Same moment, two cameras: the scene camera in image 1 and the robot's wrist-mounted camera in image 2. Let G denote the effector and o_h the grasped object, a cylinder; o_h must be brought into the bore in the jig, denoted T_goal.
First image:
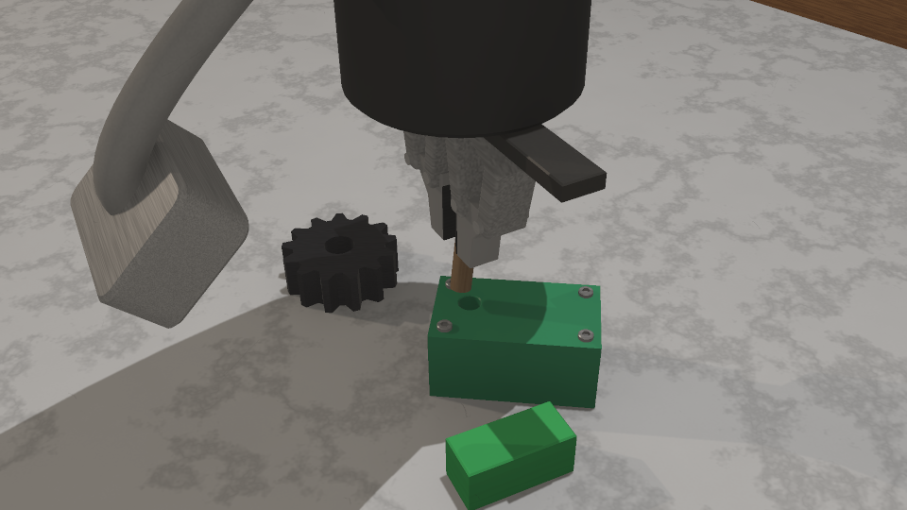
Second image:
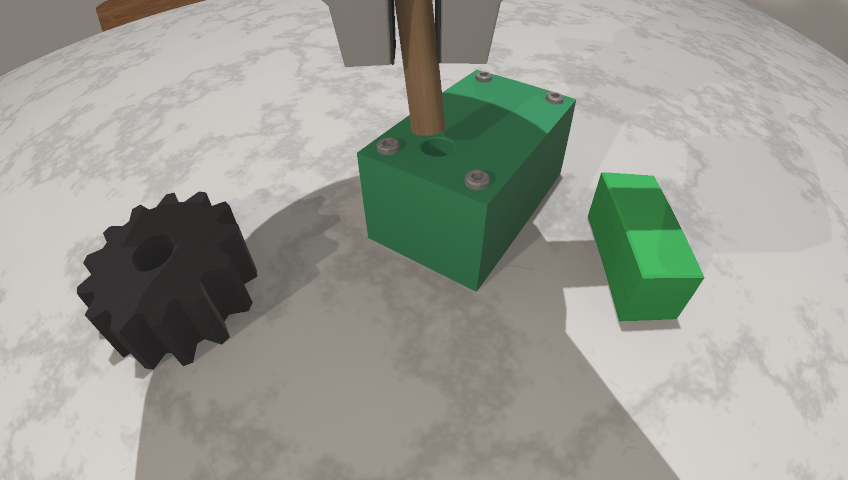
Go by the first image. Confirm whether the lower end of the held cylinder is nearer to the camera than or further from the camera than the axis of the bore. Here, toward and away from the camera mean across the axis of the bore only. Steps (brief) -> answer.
The first image: tip at x=460, y=287, bore at x=469, y=302
The second image: tip at x=428, y=129, bore at x=437, y=146
Let g be the gap along the axis, d the offset away from the first image's camera, and s the offset to the right in the first image
s ≈ -3.3 mm
In the first image it looks 5.5 mm out along the axis: 0.77 g + 0.63 d = 5.5
In the second image it looks -2.1 mm across the axis (right is positive): -0.9 d + 0.44 s = -2.1
Solving: g = 6.6 mm, d = 0.7 mm
So: Further
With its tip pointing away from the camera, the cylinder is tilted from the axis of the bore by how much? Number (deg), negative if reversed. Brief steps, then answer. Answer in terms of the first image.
If it were straight, the cylinder would be seen about 52° from end-on
It's seen about 62° from end-on
Its rear end leans 62 - 52 = 10° further from the camera, so its tip points nearer to the camera
So: -10
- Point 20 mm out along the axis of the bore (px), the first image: x=469, y=259
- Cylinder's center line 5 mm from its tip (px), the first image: x=461, y=275
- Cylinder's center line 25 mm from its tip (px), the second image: x=416, y=23
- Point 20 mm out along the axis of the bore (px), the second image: x=438, y=71
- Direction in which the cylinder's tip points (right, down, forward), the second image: [0.11, 0.81, 0.58]
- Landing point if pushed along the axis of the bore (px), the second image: x=428, y=152
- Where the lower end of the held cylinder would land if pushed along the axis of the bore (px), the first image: x=460, y=301
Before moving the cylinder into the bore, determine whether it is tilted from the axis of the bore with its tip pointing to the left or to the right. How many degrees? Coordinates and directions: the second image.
Right, 6°
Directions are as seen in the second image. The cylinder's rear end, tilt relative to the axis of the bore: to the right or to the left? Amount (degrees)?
Left, 6°
